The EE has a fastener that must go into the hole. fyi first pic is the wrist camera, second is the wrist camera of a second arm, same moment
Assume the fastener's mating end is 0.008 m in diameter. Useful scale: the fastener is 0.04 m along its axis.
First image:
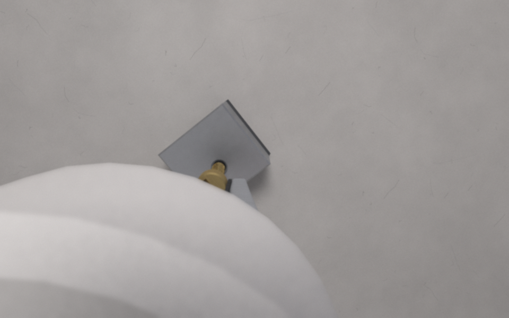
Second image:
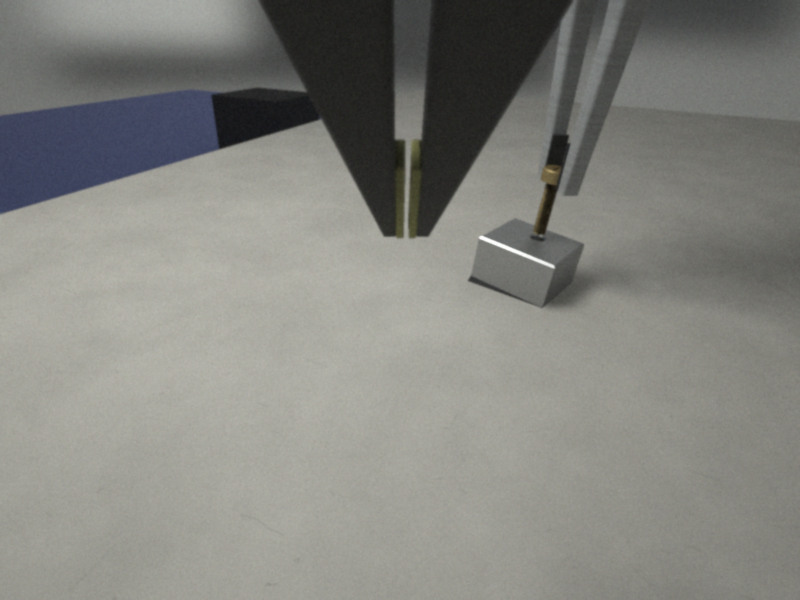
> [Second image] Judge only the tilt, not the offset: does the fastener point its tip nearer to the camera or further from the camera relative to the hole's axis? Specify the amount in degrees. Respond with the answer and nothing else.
0°
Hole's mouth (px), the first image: (219, 167)
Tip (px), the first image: (218, 168)
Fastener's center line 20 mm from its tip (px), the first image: (215, 177)
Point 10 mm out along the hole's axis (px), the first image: (217, 171)
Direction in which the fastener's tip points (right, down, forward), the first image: [-0.01, -0.20, 0.98]
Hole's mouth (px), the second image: (537, 237)
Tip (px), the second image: (539, 232)
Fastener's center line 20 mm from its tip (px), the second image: (547, 201)
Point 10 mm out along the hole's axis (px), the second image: (542, 222)
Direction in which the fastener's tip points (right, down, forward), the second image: [-0.10, 0.84, 0.54]
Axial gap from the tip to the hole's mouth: 3.5 mm
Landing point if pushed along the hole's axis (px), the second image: (537, 237)
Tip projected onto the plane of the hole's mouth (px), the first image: (219, 167)
